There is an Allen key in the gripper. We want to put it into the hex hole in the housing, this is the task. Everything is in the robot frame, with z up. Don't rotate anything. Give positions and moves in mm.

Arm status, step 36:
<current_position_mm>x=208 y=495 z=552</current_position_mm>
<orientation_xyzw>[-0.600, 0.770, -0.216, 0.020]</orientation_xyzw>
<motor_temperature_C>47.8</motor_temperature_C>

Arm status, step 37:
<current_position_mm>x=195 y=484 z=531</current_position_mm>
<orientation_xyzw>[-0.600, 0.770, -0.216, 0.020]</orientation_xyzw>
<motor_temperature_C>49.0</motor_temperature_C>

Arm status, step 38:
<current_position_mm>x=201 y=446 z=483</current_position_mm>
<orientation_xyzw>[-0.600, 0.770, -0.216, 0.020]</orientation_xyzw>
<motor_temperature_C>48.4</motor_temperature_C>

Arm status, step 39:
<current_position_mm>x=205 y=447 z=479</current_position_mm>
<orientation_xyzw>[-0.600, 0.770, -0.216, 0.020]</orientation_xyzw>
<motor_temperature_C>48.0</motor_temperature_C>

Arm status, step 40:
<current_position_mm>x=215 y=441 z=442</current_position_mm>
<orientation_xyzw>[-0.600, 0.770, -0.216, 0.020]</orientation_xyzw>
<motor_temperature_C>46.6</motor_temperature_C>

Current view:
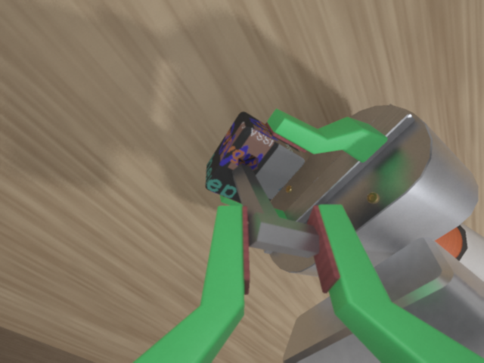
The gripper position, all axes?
x=215 y=441 z=442
